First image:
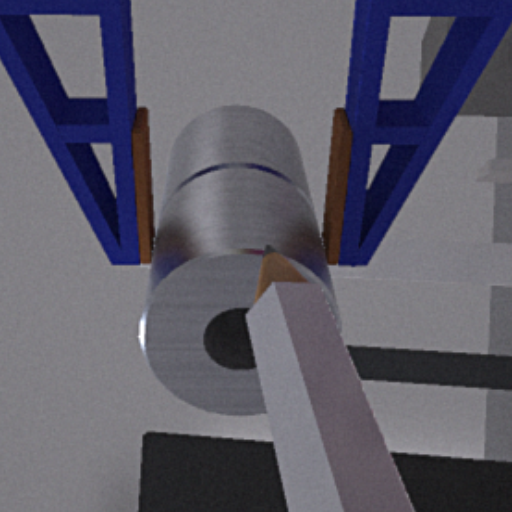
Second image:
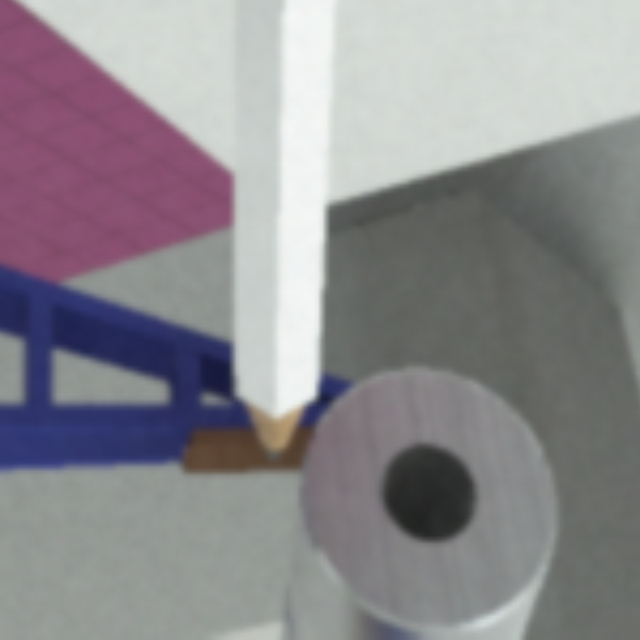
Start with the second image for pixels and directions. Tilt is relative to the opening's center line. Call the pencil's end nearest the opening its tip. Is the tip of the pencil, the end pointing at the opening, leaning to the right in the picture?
Yes

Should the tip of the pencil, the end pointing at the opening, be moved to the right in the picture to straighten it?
No

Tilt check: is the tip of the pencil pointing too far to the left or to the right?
right

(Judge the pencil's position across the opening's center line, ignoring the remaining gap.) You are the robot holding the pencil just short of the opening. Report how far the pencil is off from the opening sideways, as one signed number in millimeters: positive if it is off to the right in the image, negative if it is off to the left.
-13 mm

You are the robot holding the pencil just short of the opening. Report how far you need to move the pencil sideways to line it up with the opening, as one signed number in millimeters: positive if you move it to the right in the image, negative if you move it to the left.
+13 mm

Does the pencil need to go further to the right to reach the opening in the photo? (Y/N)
Y

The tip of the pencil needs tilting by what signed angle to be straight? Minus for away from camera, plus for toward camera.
-4.5°
